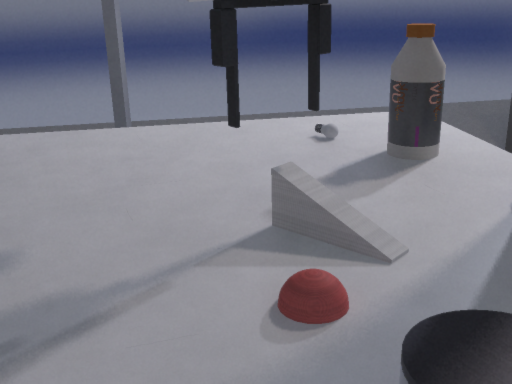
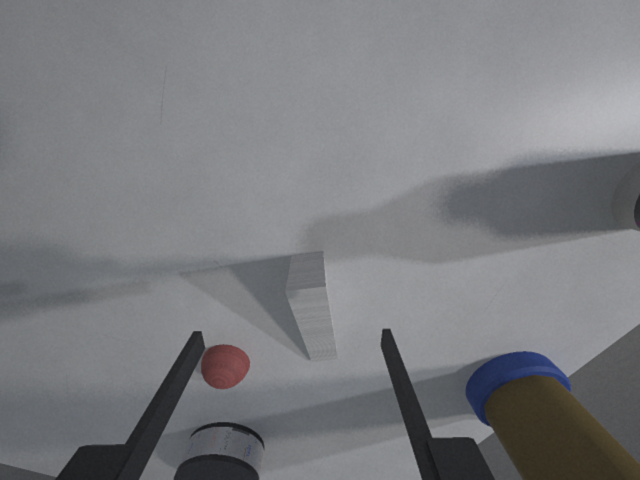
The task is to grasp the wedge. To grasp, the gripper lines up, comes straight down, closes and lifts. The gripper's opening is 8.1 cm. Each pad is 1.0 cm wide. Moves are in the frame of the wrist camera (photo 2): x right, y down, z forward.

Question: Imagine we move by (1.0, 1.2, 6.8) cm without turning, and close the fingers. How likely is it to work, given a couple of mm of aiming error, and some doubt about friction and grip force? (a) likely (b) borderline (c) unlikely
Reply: b
